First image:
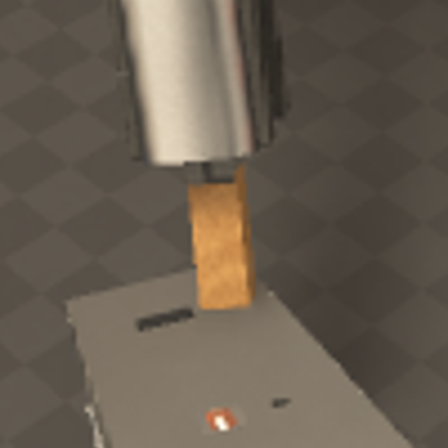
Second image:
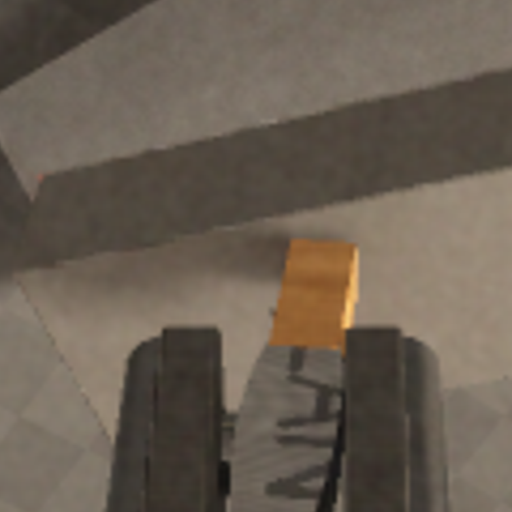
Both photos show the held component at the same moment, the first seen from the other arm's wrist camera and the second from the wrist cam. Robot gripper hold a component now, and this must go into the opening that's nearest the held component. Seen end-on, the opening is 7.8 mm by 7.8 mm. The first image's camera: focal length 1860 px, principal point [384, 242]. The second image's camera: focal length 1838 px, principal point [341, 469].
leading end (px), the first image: [229, 302]
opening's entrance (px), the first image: [164, 318]
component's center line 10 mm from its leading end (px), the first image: [221, 233]
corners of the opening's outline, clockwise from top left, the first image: [135, 319], [187, 306], [194, 317], [140, 330]
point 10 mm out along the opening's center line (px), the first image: [148, 251]
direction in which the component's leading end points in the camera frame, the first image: [0.08, 0.98, 0.20]
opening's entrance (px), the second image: [315, 329]
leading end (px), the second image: [324, 266]
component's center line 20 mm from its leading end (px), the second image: [302, 379]
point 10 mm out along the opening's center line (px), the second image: [307, 392]
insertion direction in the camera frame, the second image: [0.08, -0.73, 0.68]
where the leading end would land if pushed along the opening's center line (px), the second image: [324, 261]
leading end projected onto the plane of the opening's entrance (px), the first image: [230, 308]

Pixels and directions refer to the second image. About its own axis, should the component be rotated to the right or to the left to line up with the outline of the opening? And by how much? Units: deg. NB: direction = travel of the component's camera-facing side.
left, 18°

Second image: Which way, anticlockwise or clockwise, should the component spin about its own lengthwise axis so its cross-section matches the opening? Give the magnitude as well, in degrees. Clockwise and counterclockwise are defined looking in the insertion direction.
anticlockwise, 18°

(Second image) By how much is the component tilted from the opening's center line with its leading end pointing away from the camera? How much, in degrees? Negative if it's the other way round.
6

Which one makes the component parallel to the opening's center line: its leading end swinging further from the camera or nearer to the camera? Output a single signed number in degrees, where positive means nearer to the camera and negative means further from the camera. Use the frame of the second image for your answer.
6

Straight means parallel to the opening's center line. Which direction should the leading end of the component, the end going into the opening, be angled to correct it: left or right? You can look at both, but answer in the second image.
left

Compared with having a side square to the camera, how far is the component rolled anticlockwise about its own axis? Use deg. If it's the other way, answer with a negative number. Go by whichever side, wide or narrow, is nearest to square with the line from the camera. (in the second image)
9

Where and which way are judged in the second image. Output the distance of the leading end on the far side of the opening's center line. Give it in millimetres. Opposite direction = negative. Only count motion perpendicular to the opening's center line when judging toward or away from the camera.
-10

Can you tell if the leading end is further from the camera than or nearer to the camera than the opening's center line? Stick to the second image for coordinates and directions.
nearer
